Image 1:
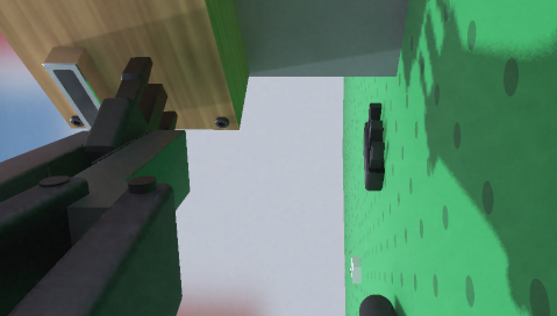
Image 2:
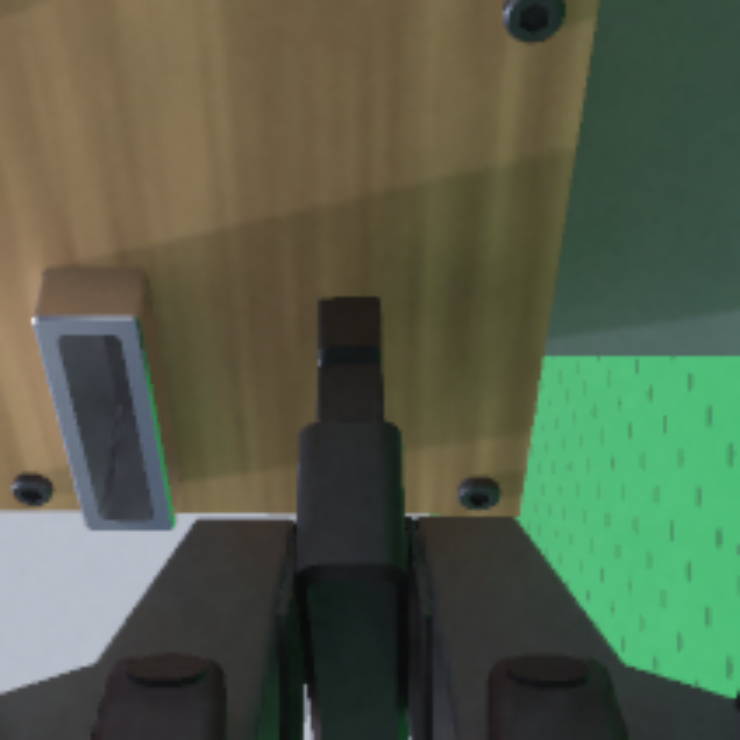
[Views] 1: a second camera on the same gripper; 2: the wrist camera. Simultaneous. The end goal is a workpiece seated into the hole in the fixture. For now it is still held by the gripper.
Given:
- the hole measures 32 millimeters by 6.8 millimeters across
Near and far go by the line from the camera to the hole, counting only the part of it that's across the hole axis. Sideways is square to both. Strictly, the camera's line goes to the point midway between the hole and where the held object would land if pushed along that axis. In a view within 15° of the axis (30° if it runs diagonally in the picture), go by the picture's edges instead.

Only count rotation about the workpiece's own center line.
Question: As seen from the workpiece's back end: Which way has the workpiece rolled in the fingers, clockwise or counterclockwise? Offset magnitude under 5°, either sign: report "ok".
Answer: ok
